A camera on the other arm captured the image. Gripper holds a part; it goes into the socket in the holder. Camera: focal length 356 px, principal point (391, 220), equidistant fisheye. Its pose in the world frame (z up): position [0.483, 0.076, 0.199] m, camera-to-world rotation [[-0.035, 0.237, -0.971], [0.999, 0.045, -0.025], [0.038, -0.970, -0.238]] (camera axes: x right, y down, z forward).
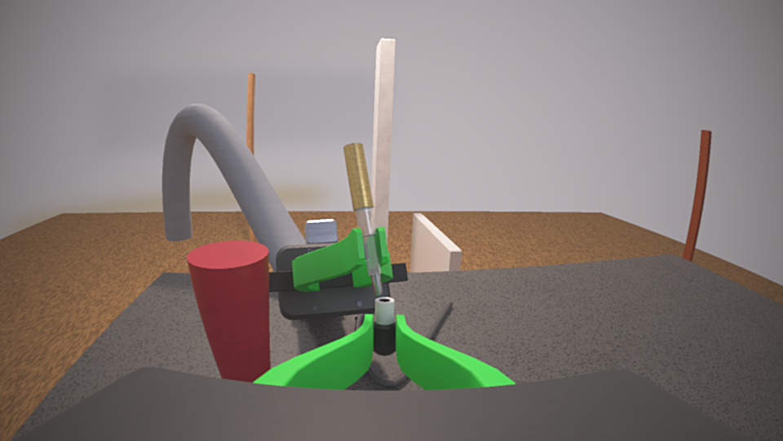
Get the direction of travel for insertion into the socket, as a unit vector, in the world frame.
[0.13, 0.03, -0.99]
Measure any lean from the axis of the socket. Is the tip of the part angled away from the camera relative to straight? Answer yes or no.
no
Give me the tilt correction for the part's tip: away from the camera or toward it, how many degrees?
Away from the camera, 14°
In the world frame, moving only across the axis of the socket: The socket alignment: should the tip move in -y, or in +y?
+y
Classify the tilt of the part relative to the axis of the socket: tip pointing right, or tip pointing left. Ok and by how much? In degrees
Right, 10°
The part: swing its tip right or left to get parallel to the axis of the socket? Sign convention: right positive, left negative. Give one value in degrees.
-10
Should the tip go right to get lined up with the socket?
Yes
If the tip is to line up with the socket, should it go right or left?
Right
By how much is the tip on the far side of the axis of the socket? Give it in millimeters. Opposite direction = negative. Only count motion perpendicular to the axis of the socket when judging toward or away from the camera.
1
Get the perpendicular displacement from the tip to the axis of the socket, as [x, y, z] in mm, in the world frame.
[0.6, 2.8, 0.2]
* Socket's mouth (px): (384, 300)
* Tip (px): (378, 294)
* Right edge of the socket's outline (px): (390, 300)
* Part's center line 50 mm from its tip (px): (360, 190)
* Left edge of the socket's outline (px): (379, 300)
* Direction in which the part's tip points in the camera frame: [0.18, 0.98, -0.13]
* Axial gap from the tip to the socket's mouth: 2 mm
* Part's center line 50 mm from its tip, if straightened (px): (379, 186)
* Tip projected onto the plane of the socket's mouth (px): (378, 299)
